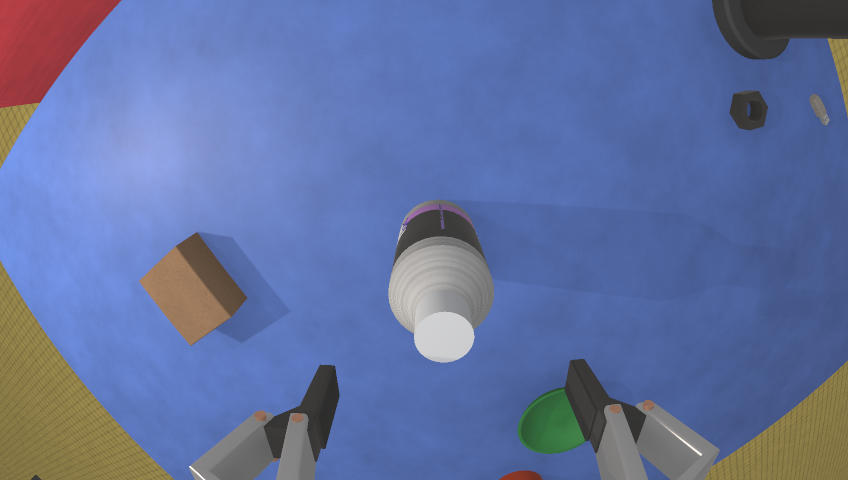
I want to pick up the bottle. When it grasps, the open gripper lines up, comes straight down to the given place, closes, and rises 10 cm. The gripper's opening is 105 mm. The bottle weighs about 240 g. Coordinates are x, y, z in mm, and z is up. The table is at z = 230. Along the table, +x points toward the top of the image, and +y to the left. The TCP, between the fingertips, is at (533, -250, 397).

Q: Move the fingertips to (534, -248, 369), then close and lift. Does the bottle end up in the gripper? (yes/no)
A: yes
